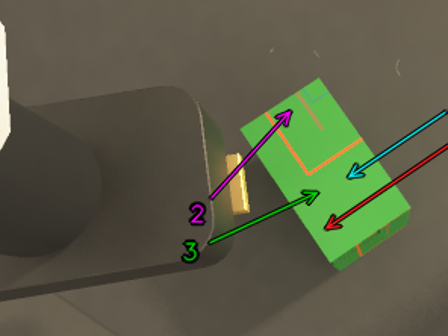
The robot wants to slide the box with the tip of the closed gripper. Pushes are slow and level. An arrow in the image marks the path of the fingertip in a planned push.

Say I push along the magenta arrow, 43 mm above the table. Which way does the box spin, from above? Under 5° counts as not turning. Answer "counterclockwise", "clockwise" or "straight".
clockwise
